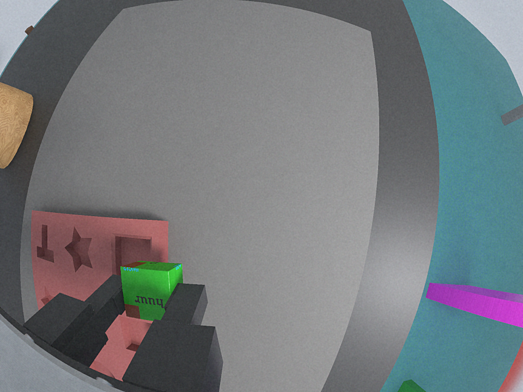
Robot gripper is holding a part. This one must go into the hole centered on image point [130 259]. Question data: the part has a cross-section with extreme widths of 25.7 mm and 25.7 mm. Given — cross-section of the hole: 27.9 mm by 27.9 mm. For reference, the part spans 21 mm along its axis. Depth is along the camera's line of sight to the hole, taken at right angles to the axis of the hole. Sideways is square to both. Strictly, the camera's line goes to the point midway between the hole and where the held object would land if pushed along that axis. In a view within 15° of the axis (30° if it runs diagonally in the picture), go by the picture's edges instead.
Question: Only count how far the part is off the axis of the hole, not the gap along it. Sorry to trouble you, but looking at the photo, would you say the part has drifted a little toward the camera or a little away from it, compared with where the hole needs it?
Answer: toward
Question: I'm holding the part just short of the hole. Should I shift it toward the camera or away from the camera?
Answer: I should shift it away from the camera.
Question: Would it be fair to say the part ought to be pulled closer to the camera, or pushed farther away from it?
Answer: pushed
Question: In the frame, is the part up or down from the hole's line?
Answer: It's down from the line in the frame.
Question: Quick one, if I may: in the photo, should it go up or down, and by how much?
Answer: Up, 20 mm
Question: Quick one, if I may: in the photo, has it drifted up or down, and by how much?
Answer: Down, 20 mm
